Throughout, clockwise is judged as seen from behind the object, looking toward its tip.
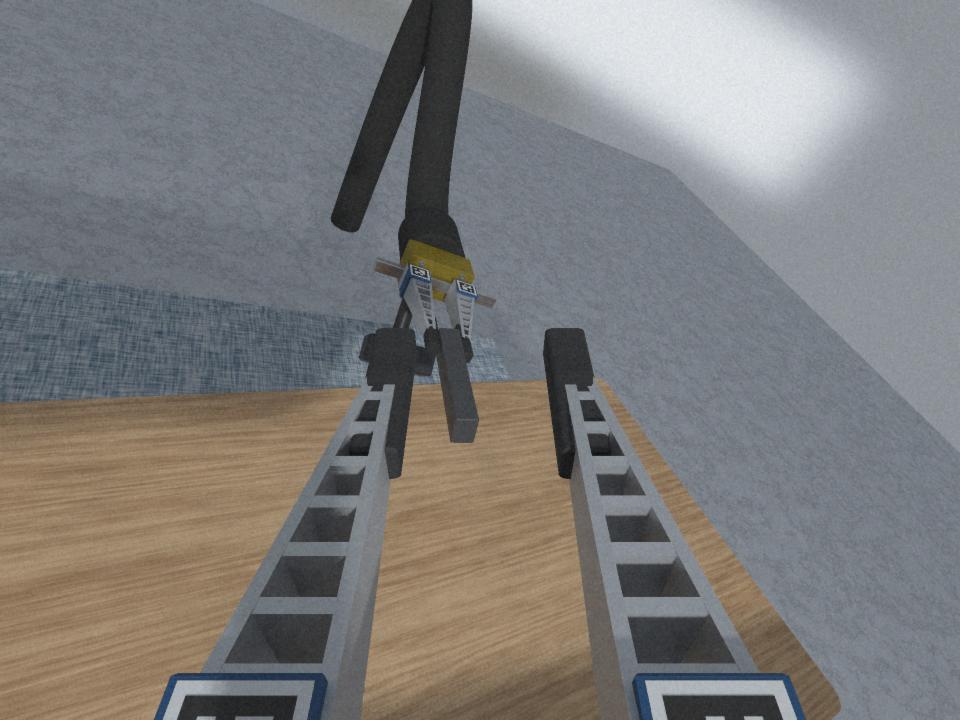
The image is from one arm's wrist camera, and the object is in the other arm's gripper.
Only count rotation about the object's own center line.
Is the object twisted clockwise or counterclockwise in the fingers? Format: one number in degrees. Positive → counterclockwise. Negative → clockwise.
-14
